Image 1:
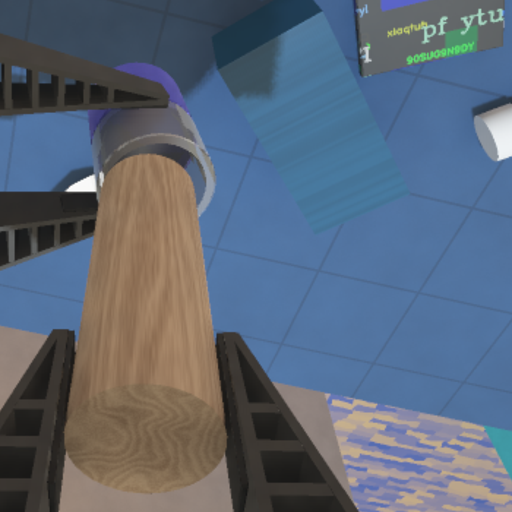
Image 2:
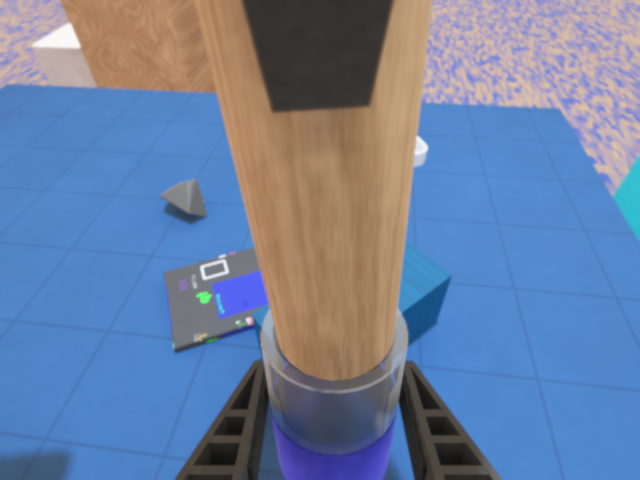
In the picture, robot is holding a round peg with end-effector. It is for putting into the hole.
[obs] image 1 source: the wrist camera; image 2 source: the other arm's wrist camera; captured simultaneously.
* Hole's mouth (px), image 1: (156, 188)
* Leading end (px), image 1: (147, 196)
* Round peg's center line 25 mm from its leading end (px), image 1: (147, 251)
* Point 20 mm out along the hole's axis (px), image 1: (168, 232)
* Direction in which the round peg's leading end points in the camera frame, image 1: [0.02, -0.47, 0.88]
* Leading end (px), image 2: (335, 325)
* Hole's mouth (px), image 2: (333, 327)
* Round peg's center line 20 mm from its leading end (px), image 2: (331, 260)
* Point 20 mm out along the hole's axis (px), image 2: (334, 256)
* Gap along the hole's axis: 4 mm
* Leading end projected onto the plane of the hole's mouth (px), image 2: (335, 337)
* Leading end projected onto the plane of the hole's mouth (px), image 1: (145, 188)

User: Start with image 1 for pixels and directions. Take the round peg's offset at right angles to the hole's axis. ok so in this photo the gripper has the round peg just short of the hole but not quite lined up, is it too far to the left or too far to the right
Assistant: too far to the left

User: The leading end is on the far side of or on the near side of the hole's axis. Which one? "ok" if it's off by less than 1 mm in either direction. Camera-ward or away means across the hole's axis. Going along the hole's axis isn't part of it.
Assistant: ok

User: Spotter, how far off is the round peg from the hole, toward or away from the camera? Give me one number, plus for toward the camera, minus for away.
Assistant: +1 mm

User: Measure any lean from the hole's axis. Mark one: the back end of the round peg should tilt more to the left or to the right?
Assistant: right

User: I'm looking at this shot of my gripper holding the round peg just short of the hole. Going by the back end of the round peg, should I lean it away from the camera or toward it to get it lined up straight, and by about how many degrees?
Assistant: Away from the camera, 5°

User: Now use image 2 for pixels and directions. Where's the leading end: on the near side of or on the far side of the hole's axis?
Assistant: Near side
